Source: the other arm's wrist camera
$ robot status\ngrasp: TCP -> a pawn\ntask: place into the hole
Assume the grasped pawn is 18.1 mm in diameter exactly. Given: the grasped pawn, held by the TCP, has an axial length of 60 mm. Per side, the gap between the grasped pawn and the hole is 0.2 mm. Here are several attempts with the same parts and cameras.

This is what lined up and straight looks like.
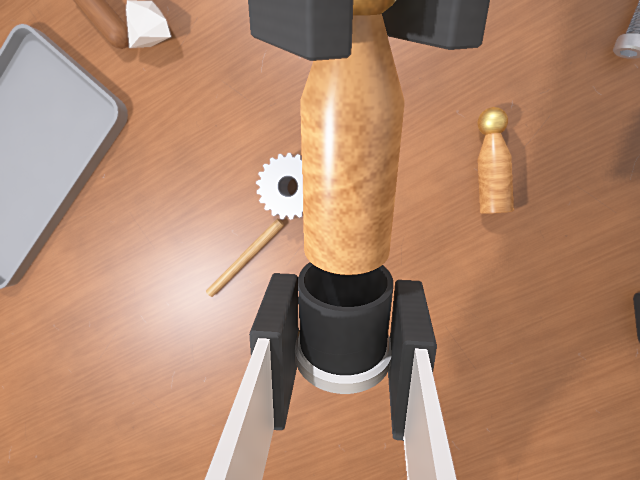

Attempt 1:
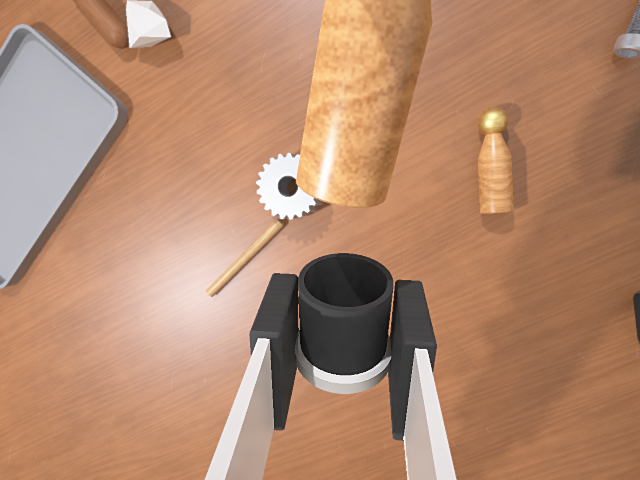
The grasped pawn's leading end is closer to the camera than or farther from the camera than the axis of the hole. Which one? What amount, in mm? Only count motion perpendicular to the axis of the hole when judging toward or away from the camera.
farther, 0.8 mm

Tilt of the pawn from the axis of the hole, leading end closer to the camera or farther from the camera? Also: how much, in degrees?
closer, 6°
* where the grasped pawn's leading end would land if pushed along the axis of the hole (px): (338, 277)

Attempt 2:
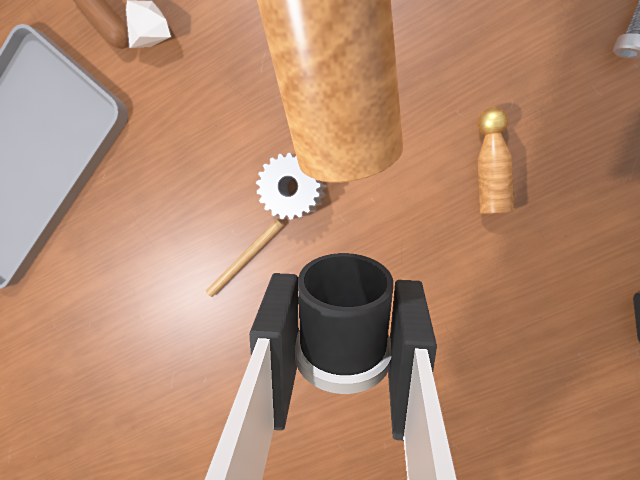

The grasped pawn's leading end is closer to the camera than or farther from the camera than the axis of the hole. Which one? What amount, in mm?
closer, 5.9 mm

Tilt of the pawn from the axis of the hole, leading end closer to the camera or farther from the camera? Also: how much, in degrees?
farther, 6°
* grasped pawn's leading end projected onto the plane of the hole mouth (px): (345, 296)

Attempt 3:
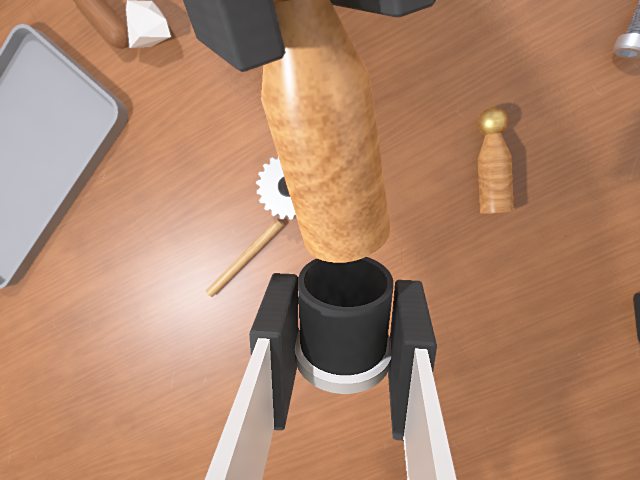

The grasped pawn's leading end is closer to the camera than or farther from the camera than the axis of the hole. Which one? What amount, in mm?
0.0 mm

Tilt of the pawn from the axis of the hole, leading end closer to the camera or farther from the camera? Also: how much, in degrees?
farther, 8°
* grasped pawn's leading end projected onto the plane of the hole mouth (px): (345, 279)

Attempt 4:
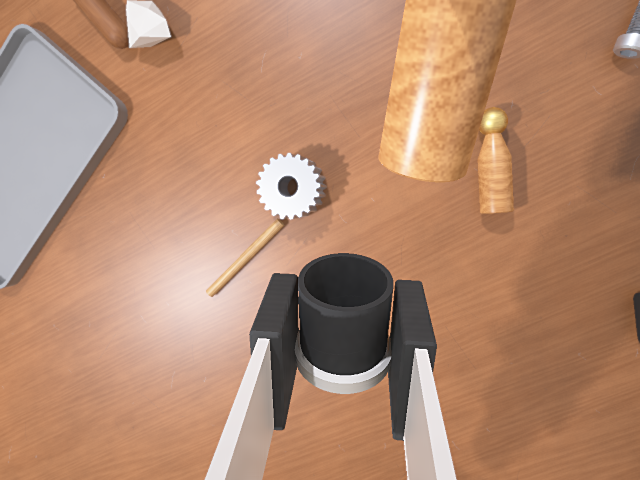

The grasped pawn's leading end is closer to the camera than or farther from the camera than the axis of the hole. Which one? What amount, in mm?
farther, 9.4 mm

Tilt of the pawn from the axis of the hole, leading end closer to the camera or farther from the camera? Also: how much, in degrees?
closer, 2°
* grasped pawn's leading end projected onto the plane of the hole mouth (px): (408, 261)

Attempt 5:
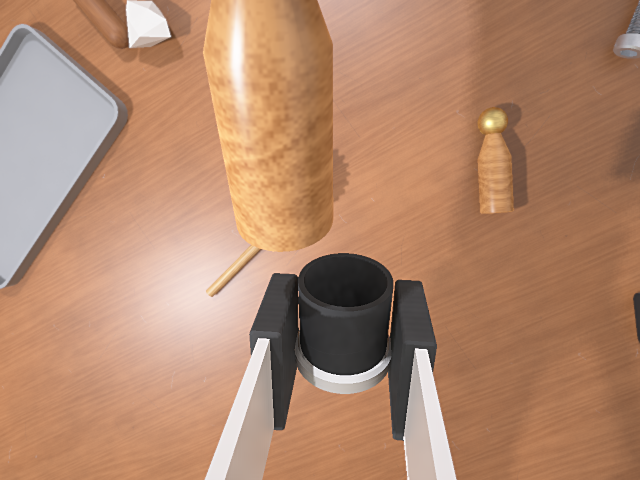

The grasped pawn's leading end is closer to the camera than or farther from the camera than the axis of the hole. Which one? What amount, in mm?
closer, 5.7 mm

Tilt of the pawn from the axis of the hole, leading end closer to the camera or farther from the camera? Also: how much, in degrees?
farther, 9°
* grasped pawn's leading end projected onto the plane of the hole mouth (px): (289, 296)

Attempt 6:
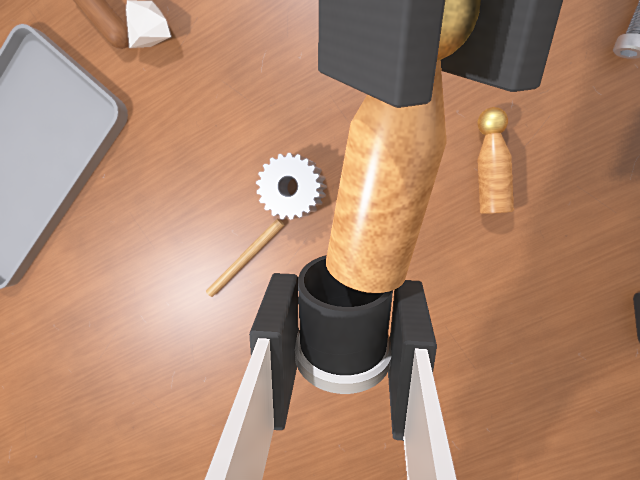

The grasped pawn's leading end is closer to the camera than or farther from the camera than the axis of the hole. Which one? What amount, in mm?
farther, 2.3 mm

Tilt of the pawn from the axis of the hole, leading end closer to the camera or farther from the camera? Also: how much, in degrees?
closer, 2°
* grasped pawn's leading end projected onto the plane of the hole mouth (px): (364, 274)

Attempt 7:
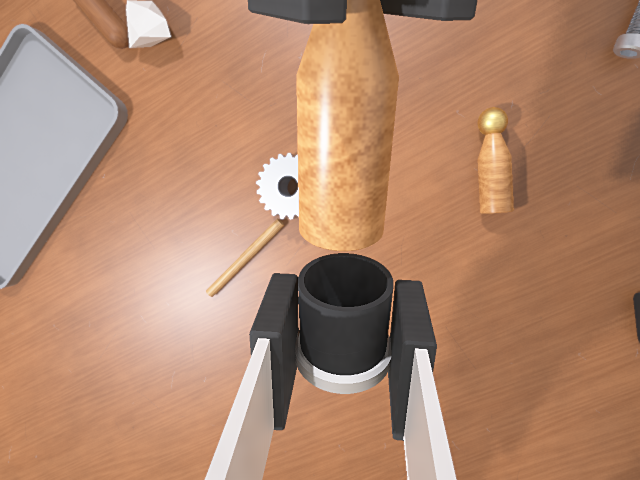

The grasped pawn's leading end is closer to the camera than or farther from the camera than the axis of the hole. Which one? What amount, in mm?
farther, 2.8 mm

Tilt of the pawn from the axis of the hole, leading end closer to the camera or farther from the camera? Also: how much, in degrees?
closer, 1°
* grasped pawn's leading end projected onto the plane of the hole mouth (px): (339, 271)
